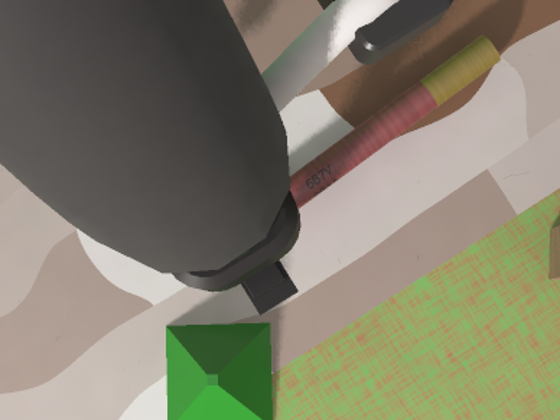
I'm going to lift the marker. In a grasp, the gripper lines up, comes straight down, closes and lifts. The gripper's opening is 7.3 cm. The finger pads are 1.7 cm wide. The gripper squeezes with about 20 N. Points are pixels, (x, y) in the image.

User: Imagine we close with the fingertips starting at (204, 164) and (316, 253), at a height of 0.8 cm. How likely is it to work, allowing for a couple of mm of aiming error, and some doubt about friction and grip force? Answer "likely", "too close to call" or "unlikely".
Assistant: too close to call
